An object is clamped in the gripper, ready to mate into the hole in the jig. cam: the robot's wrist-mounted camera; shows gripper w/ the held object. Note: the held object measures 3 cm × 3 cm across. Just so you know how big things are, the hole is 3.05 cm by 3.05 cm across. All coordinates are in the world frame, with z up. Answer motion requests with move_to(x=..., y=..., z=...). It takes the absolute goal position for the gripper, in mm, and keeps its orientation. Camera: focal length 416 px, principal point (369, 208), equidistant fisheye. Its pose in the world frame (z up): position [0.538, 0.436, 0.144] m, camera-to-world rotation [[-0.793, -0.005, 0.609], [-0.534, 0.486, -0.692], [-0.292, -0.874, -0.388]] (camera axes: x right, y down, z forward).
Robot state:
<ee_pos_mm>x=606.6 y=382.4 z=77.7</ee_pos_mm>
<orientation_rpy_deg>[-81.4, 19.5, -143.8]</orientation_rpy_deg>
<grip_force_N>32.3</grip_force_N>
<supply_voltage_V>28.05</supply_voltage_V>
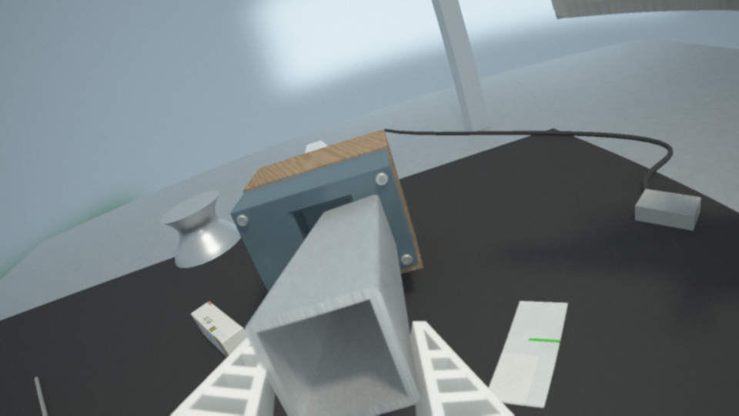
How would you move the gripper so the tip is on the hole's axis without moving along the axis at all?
move_to(x=619.6, y=391.4, z=78.6)
